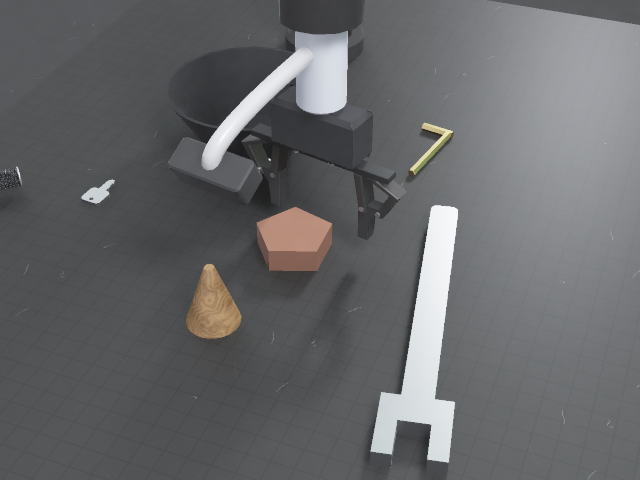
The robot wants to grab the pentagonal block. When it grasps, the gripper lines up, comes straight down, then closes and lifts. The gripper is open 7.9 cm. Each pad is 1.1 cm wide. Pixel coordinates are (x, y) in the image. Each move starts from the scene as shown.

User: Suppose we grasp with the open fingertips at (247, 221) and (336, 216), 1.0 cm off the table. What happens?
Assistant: It slips out as the fingers close.

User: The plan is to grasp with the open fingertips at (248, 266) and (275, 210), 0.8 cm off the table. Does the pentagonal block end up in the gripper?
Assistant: No

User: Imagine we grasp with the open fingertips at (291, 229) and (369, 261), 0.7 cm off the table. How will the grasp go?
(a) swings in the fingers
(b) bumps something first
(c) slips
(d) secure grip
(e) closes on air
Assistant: b

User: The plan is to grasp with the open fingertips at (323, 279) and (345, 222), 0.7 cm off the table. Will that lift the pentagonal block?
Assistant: No

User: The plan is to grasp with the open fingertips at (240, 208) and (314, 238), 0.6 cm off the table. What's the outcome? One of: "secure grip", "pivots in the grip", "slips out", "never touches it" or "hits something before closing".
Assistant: hits something before closing

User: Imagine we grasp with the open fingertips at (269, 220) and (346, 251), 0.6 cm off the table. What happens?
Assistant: It's held firmly, and lifts cleanly.
